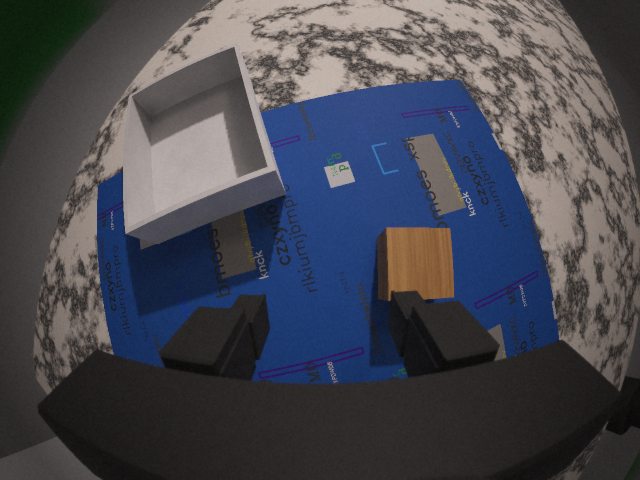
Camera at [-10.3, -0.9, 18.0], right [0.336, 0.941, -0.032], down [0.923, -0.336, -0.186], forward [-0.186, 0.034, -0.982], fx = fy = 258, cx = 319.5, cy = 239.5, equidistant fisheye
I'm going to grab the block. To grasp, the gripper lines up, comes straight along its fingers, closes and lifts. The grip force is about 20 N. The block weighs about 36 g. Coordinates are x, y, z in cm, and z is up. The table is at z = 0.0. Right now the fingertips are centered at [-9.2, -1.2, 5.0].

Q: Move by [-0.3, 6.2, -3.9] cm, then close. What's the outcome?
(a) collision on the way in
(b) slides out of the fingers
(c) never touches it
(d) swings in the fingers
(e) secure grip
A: e
